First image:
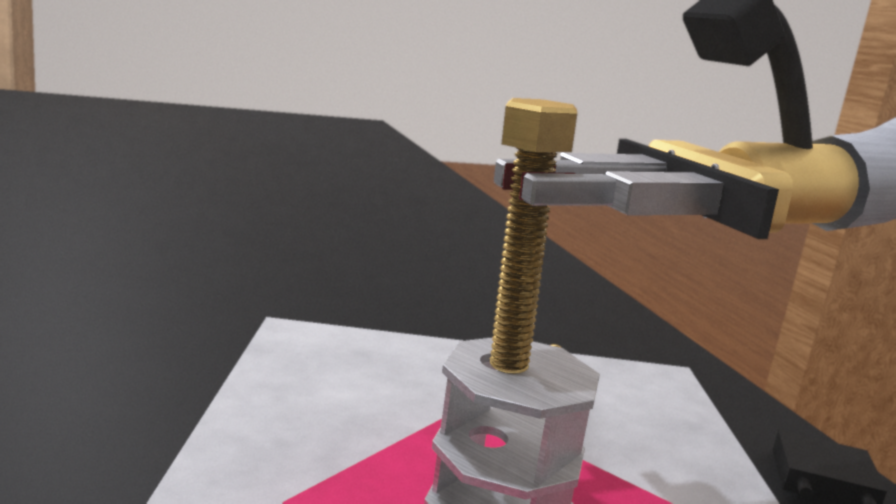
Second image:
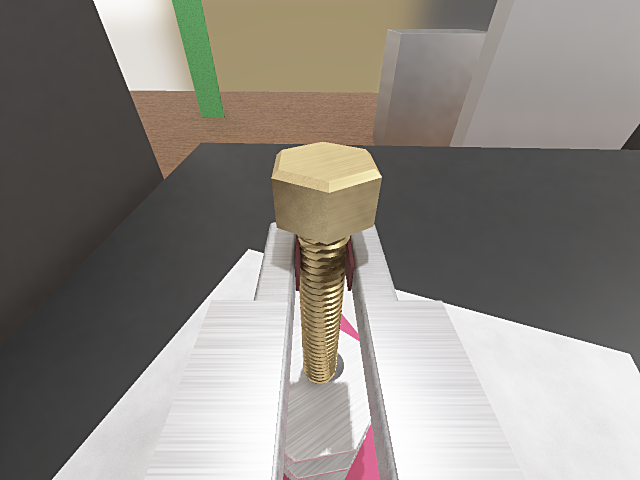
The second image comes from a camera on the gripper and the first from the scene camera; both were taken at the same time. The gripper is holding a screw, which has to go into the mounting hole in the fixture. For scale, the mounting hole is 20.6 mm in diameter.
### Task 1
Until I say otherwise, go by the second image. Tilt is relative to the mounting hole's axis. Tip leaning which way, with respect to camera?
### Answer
Toward the camera.

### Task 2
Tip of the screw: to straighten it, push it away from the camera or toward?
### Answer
Away

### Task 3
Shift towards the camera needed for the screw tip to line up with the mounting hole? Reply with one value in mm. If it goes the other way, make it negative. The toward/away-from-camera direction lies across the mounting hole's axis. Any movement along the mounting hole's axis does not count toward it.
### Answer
-2.9

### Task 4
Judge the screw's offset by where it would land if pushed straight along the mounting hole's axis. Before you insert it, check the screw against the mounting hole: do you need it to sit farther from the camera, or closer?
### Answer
Farther
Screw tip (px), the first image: (509, 365)
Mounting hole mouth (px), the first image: (500, 362)
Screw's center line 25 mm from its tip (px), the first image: (515, 318)
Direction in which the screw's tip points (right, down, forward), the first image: [-0.09, 0.95, 0.30]
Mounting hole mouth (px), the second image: (327, 364)
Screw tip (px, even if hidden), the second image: (319, 368)
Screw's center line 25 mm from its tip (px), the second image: (320, 345)
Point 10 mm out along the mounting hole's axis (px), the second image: (327, 356)
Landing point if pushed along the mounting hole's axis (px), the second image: (319, 368)
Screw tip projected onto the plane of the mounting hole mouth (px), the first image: (509, 366)

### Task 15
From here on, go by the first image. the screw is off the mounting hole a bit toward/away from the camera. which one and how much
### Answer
toward, 3.1 mm

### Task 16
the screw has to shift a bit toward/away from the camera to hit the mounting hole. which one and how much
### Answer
away, 3.1 mm

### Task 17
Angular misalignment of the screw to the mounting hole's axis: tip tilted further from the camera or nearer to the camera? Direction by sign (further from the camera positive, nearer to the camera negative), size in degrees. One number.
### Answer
0.9

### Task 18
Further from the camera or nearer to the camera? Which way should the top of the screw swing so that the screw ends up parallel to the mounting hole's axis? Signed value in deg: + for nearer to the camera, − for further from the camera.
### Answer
-0.9
